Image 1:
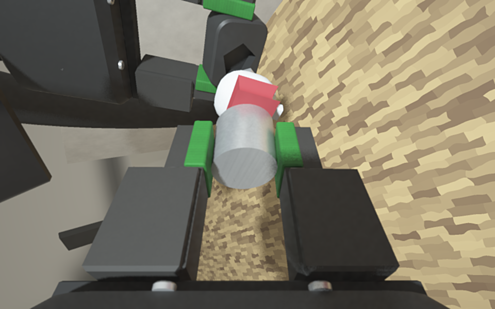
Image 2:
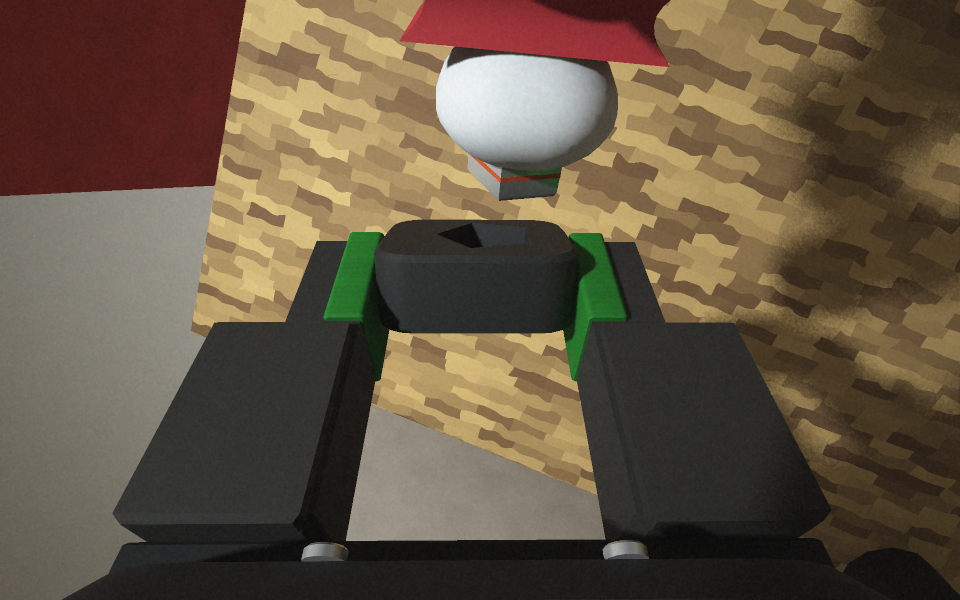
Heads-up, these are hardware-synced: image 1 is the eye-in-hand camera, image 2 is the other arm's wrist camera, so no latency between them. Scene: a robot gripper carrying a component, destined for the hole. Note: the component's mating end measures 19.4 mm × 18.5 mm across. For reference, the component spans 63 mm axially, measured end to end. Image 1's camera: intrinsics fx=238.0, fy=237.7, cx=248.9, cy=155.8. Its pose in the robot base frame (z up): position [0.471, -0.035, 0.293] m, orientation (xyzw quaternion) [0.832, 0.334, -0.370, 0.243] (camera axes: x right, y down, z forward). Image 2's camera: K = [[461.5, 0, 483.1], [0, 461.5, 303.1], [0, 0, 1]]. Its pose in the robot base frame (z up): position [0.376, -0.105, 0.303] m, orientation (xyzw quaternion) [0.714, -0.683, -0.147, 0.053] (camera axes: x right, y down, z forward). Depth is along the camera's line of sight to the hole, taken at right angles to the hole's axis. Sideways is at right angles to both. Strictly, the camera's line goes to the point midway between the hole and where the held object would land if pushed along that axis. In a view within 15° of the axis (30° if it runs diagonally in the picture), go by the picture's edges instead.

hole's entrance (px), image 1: (238, 61)
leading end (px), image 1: (244, 82)
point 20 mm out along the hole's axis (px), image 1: (252, 81)
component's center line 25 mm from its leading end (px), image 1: (244, 110)
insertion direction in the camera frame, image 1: [-0.41, -0.75, 0.52]
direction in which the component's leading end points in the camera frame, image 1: [-0.01, -0.79, 0.62]
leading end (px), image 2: (515, 177)
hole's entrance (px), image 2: (487, 234)
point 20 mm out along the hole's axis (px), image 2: (488, 138)
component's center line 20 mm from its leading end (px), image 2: (528, 78)
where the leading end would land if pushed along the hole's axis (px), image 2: (513, 234)
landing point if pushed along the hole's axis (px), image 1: (237, 70)
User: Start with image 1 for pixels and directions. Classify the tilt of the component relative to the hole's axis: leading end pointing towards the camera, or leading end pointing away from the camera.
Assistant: away
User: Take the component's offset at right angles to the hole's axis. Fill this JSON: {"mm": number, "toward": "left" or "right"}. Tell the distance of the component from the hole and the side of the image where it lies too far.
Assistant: {"mm": 4.0, "toward": "left"}
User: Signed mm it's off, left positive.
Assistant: 4.0 mm
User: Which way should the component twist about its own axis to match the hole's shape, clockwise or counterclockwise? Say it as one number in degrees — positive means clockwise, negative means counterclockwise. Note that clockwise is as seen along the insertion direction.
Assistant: -4.3
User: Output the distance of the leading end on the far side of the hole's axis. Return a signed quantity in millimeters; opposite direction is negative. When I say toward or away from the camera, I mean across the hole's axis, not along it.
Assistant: 4.4
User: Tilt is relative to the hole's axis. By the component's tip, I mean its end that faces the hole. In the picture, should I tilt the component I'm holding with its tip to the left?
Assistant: Yes
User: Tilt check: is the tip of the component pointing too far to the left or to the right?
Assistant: right
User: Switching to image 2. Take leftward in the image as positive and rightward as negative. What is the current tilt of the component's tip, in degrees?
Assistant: 4.1°
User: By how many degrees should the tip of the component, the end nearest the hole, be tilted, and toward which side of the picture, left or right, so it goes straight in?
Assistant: 4.1° to the right
